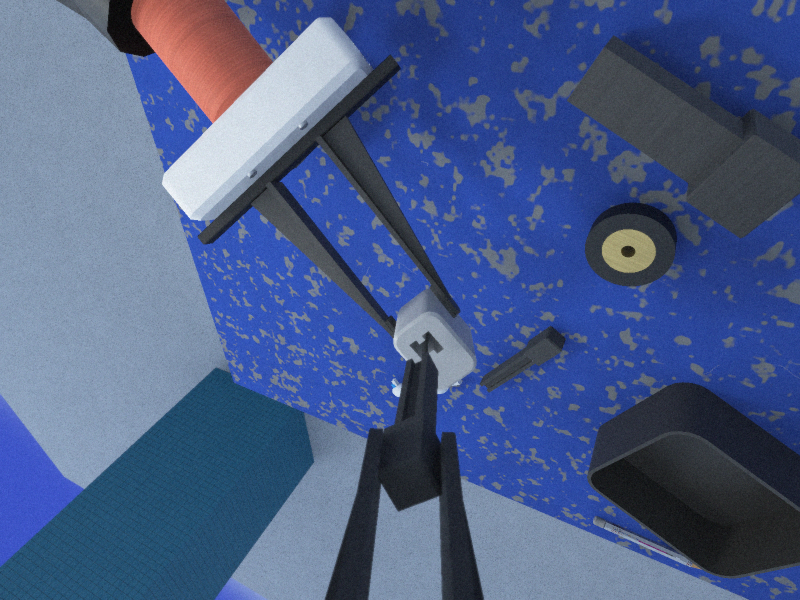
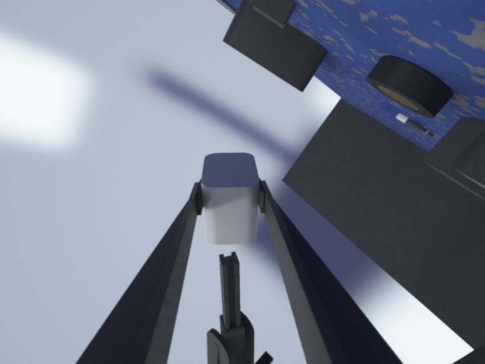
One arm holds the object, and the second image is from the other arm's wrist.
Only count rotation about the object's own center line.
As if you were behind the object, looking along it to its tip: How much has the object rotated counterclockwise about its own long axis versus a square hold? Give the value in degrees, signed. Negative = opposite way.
29
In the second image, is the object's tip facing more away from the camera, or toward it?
Toward
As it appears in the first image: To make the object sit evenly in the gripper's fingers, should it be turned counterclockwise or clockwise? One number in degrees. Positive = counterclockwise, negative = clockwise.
-29
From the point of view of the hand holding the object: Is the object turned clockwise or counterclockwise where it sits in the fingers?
Counterclockwise
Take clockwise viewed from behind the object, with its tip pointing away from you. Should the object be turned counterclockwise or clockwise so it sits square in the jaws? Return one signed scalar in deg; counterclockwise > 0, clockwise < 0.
-29
